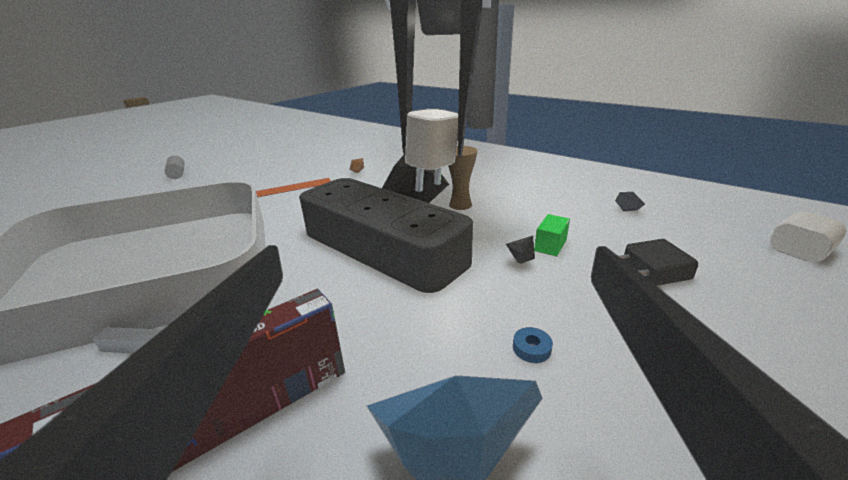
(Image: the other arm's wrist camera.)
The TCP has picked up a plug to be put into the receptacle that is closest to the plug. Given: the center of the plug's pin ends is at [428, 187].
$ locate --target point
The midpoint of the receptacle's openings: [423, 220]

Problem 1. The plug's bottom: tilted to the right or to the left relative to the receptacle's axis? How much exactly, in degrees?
left, 6°
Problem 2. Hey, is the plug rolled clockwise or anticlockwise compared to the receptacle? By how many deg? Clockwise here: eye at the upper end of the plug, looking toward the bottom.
anticlockwise, 1°
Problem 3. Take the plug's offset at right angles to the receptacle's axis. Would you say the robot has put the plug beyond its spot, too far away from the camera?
No
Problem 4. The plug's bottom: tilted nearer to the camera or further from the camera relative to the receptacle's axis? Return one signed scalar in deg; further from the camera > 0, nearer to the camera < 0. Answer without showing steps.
-2
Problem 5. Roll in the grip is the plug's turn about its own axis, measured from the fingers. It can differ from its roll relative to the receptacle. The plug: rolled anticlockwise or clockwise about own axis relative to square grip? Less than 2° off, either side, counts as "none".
clockwise
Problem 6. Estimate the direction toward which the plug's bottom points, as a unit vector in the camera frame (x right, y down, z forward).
[-0.08, 0.89, 0.46]
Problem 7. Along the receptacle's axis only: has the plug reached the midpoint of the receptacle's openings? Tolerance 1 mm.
no
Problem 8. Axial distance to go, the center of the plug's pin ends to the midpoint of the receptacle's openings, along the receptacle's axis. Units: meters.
0.026 m
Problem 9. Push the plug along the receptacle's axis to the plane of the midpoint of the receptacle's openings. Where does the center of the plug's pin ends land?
[429, 223]
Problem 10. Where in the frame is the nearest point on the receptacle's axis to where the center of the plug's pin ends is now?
[421, 185]
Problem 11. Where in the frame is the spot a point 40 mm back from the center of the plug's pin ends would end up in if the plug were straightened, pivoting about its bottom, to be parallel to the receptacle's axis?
[426, 124]
